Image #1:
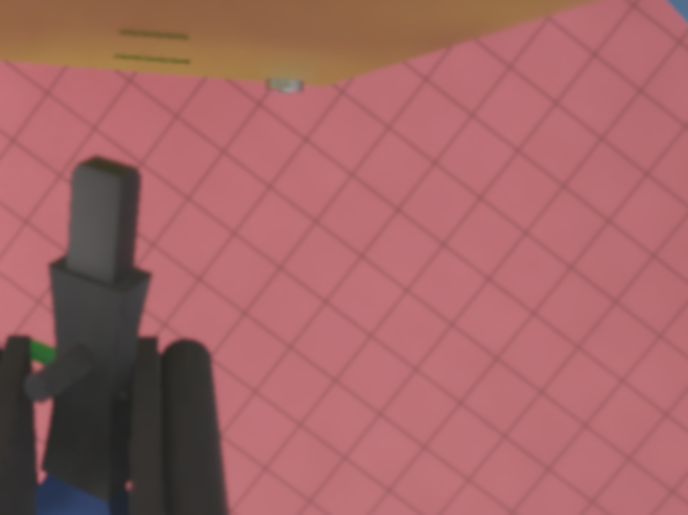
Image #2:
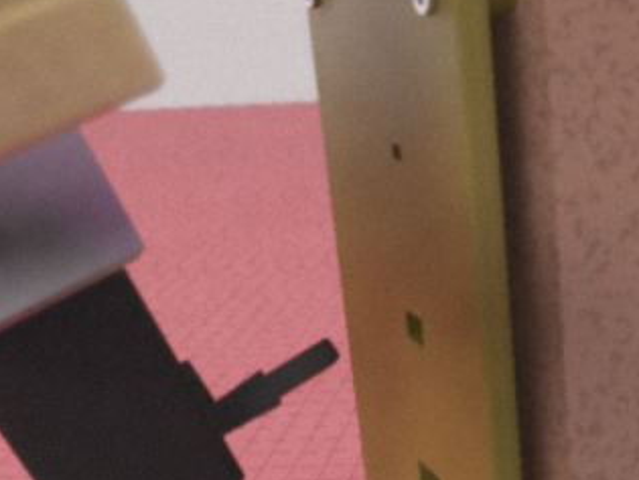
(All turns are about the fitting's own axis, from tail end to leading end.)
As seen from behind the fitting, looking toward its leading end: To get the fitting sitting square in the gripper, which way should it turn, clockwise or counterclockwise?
clockwise
